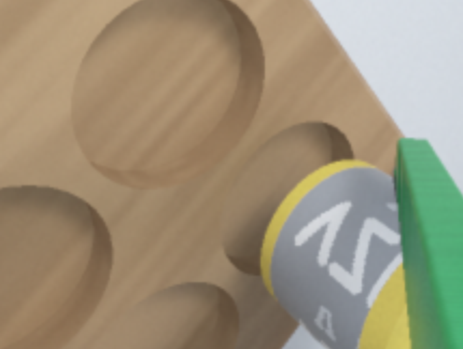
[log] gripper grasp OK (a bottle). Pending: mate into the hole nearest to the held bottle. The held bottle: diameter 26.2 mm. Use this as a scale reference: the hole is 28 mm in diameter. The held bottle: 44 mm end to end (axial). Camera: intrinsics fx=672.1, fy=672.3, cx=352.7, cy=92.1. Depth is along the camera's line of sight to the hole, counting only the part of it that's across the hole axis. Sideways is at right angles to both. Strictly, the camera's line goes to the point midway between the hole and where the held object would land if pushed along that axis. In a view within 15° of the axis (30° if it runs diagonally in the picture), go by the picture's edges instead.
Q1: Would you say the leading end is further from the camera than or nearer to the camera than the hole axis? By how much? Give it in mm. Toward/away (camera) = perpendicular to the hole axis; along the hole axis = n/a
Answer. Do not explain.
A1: further, 4.1 mm
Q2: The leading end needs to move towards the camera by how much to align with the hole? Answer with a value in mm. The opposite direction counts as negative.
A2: 4.1
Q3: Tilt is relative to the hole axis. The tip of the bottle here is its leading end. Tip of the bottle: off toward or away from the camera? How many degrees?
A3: Away, 5.0°
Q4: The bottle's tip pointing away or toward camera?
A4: away
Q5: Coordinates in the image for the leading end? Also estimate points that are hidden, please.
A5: [323, 229]
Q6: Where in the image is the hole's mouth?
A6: [292, 200]
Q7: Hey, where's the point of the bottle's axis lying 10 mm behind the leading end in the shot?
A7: [361, 259]
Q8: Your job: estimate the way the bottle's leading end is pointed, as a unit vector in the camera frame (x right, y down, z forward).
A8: [-0.62, -0.31, 0.72]
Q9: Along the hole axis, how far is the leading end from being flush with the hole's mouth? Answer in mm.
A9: 5.5 mm
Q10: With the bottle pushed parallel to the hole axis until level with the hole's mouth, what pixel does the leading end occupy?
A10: [302, 213]
